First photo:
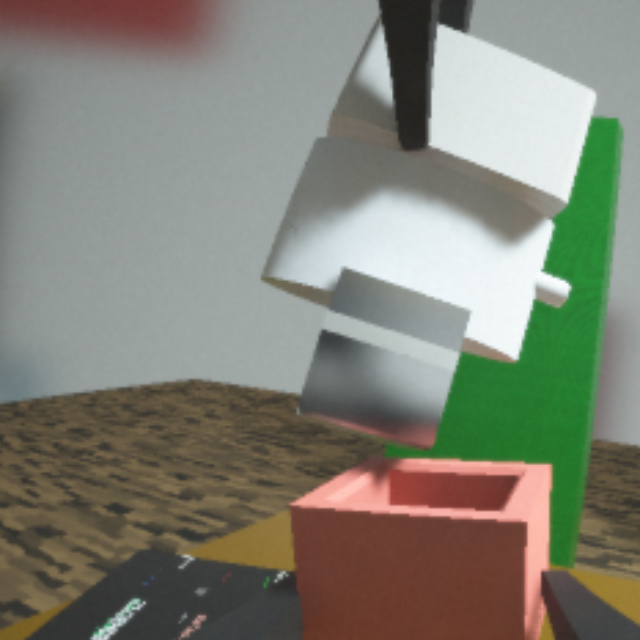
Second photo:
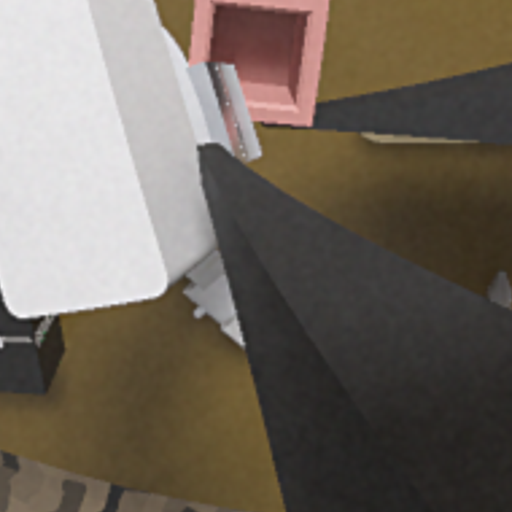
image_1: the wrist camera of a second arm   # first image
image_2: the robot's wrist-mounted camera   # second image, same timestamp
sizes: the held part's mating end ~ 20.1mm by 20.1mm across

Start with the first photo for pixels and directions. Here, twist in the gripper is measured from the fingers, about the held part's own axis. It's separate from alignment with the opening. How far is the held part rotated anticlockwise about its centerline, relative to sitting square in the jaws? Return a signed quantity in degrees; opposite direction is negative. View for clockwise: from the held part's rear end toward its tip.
15
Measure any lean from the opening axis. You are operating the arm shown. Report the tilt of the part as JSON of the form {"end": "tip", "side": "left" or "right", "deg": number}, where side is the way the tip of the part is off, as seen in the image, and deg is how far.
{"end": "tip", "side": "left", "deg": 17}
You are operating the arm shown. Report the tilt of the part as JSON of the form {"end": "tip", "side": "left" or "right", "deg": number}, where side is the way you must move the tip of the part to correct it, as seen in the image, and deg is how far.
{"end": "tip", "side": "right", "deg": 17}
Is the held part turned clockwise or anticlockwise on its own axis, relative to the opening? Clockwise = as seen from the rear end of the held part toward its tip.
Anticlockwise
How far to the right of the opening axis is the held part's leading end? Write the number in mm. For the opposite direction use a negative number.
-11.1
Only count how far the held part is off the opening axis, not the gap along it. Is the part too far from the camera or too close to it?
Too far from the camera, by 13.6 mm.
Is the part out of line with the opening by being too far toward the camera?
No
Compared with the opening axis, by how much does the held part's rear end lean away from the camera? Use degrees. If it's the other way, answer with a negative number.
13
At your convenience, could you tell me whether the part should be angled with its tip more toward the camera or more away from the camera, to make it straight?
Away
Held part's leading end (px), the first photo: [357, 432]
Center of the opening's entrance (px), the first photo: [434, 483]
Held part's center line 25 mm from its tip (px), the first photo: [402, 283]
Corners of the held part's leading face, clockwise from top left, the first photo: [299, 412], [427, 450], [404, 449], [297, 417]
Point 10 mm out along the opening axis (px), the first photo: [433, 410]
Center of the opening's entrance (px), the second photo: [256, 57]
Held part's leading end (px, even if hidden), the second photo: [206, 123]
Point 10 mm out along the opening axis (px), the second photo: [258, 67]
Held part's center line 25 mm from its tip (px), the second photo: [165, 130]
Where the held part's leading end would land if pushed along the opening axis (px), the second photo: [206, 117]
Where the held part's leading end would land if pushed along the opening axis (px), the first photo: [358, 463]
